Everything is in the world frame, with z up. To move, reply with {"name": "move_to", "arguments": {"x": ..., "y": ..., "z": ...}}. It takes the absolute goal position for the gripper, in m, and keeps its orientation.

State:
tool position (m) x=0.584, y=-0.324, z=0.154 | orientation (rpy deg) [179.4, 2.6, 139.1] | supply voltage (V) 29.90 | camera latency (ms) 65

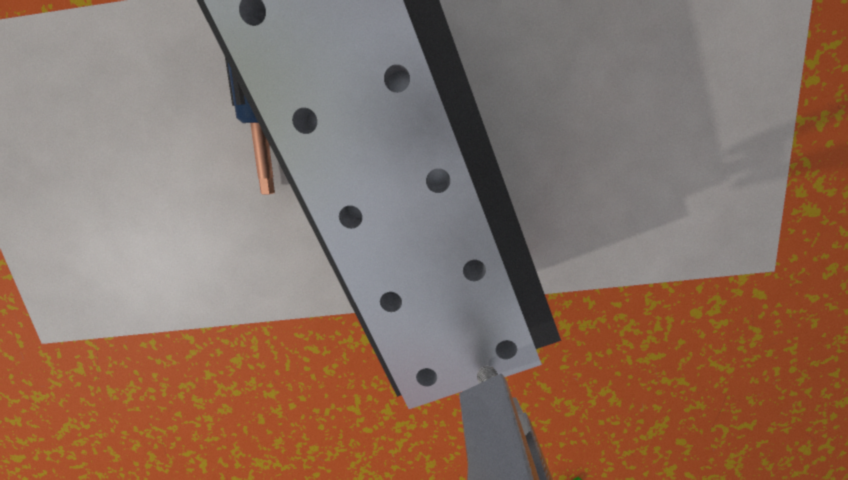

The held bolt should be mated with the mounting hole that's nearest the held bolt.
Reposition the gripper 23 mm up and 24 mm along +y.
{"name": "move_to", "arguments": {"x": 0.584, "y": -0.300, "z": 0.177}}

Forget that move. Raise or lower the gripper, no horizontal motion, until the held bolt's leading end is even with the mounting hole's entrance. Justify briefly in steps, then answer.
Now at x=0.584, y=-0.324, z=0.154
Move by x=0.000, y=0.000, z=-0.004
x: 0.584 + 0.000 = 0.584
y: -0.324 + 0.000 = -0.324
z: 0.154 - 0.004 = 0.150
=> {"name": "move_to", "arguments": {"x": 0.584, "y": -0.324, "z": 0.150}}
